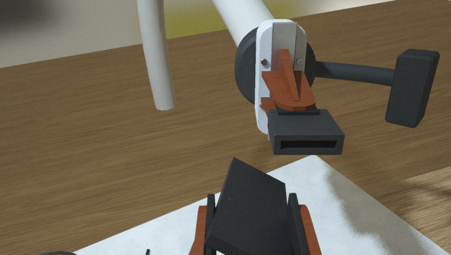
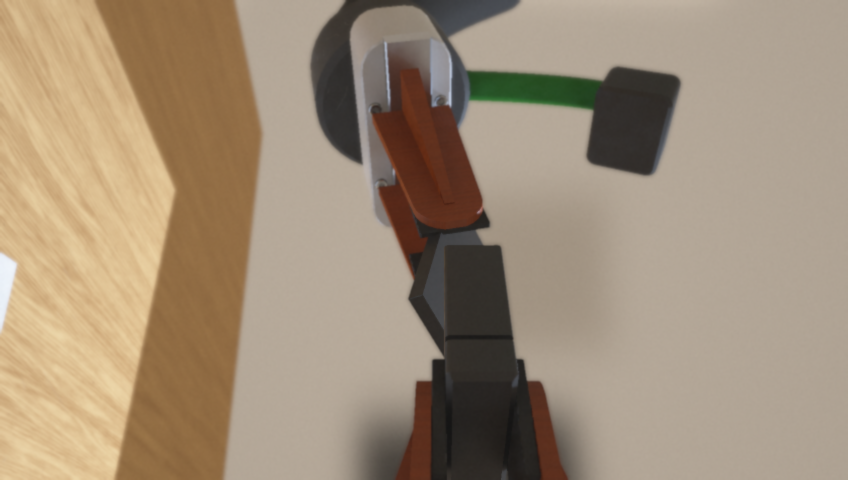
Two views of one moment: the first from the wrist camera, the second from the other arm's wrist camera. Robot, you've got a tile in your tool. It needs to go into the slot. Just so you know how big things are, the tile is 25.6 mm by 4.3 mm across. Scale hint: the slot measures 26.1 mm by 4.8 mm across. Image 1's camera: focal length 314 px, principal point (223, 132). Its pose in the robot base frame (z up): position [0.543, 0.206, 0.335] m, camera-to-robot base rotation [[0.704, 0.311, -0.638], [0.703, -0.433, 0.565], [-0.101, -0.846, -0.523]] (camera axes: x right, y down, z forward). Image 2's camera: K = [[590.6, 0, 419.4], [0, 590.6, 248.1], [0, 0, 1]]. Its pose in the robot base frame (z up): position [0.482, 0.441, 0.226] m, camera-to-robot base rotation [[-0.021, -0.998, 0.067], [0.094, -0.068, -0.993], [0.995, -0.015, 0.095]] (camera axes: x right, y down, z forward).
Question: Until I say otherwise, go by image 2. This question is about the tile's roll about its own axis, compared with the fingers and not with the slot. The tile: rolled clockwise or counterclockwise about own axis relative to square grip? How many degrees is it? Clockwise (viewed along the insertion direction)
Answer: Clockwise, 27.3°
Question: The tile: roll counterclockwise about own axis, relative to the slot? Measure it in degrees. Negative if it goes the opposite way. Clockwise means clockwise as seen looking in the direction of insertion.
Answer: -26.6
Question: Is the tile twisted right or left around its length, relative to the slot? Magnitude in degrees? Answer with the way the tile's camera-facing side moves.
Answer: Left, 26.6°
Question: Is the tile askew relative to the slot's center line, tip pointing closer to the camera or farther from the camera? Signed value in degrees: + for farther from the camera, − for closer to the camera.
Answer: -6.1
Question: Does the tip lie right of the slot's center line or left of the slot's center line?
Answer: Left
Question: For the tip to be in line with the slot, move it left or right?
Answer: Right
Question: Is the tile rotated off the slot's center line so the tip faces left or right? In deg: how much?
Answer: Left, 9.1°
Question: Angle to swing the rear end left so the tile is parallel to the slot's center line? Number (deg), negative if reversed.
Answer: 9.1
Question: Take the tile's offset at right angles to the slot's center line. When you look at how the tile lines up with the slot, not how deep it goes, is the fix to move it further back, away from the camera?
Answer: No
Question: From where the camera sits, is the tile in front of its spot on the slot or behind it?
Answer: behind
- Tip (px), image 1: (257, 173)
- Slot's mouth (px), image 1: (308, 145)
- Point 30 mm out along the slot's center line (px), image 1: (324, 181)
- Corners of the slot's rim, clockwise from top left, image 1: (280, 140), (337, 140), (335, 149), (280, 149)
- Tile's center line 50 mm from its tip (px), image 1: (250, 242)
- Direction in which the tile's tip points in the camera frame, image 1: [0.14, -0.28, 0.95]
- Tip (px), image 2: (437, 334)
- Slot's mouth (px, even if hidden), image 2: (470, 303)
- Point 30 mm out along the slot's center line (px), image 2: (465, 219)
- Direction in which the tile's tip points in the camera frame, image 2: [-0.19, 0.54, -0.82]
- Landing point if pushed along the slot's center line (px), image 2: (437, 376)
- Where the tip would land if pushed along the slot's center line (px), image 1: (255, 158)
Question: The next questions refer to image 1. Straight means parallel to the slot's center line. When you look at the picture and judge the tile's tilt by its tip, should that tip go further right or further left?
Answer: The tip should go further left.
